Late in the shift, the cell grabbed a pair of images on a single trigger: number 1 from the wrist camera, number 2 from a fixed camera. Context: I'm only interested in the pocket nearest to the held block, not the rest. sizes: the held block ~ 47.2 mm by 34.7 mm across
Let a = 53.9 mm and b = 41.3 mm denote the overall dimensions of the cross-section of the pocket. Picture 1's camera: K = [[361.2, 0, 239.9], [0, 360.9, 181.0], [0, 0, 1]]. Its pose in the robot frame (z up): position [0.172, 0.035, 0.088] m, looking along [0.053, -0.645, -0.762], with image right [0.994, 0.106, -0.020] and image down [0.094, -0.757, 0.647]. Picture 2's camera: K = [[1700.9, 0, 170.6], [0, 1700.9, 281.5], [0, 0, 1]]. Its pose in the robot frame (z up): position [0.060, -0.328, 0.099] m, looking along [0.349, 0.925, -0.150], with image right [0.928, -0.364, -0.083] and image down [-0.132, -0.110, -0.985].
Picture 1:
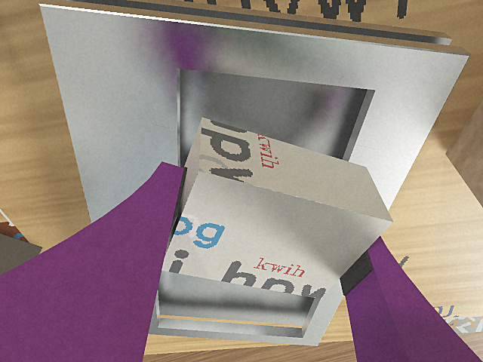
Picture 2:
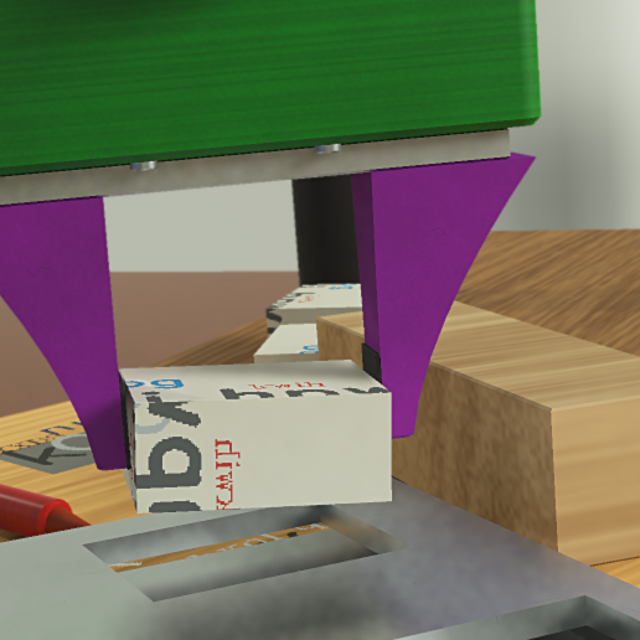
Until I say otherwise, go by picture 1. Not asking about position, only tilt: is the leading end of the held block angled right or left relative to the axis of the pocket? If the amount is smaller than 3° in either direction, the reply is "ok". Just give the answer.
left
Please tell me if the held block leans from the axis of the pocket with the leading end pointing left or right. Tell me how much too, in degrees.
4° left
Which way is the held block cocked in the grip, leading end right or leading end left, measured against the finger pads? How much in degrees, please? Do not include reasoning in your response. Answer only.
4° left
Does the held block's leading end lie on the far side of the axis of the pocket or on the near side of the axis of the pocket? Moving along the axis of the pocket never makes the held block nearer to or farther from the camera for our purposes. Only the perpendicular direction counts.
far side
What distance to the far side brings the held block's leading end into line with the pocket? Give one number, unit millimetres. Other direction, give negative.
-6.7
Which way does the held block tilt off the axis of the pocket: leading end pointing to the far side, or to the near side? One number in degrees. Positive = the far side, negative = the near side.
-1
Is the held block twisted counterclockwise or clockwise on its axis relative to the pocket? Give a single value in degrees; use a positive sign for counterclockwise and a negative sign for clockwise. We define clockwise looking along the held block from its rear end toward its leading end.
-15
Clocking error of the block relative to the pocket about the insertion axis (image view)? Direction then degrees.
CW 15 deg
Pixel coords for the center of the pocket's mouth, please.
(266, 142)
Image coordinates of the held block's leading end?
(263, 190)
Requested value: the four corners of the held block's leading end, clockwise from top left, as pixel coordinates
(202, 116), (366, 166), (307, 243), (167, 212)
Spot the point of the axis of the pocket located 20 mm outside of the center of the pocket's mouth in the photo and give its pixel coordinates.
(268, 185)
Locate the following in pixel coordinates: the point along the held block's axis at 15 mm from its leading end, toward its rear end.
(268, 229)
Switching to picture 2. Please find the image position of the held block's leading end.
(250, 484)
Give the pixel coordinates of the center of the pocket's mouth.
(243, 545)
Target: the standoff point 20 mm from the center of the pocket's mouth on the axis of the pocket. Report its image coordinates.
(235, 447)
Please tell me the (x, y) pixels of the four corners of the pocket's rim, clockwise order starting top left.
(81, 544), (318, 498), (413, 546), (153, 602)
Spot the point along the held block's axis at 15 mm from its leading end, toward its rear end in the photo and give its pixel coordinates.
(249, 408)
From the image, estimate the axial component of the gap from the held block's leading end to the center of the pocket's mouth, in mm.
14.2
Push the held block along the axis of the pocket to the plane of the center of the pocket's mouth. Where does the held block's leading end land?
(256, 554)
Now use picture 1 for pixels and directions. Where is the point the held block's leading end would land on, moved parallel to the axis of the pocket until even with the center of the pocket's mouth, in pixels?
(261, 160)
